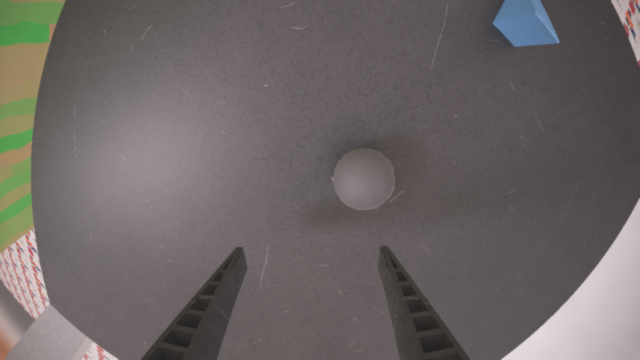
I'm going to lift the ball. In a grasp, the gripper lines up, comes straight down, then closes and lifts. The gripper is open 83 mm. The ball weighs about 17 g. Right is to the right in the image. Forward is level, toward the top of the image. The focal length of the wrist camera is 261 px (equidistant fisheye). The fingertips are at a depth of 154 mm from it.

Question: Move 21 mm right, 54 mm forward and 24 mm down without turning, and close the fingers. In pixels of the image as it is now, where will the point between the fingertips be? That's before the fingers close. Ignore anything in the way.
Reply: (346, 161)

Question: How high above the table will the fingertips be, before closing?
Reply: 16 mm

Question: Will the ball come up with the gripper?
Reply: Yes

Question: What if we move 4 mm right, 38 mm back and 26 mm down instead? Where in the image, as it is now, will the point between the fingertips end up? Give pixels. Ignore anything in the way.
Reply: (318, 276)

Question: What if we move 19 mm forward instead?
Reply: (310, 233)

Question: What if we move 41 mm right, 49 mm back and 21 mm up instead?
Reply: (372, 332)

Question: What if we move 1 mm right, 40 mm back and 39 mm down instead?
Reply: (314, 267)
